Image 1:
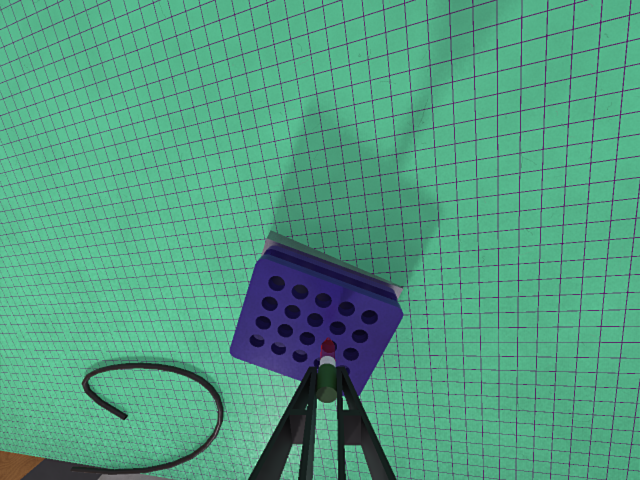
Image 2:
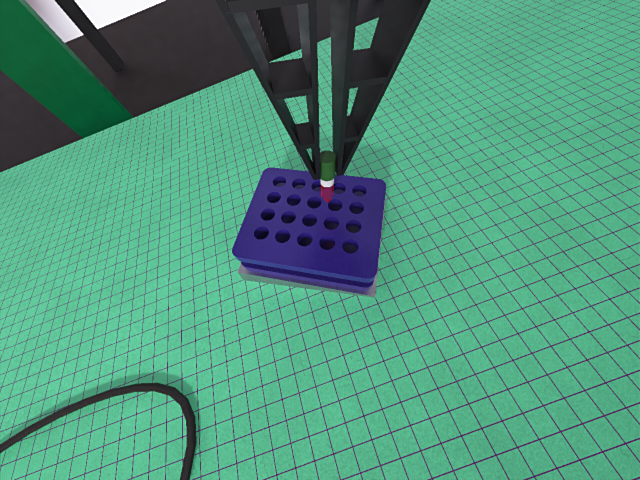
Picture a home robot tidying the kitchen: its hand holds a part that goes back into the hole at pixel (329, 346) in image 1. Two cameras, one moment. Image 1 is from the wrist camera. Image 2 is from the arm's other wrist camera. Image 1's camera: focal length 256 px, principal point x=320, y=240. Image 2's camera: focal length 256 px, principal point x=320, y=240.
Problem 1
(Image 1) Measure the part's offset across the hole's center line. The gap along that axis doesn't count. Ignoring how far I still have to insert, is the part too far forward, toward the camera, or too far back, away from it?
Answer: It's too far forward.
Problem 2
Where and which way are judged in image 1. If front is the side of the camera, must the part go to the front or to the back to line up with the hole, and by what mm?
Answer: To the back, 13.1 mm.
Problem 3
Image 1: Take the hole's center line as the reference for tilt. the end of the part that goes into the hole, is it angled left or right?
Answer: left
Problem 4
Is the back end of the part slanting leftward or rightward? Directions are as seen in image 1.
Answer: It slants rightward.
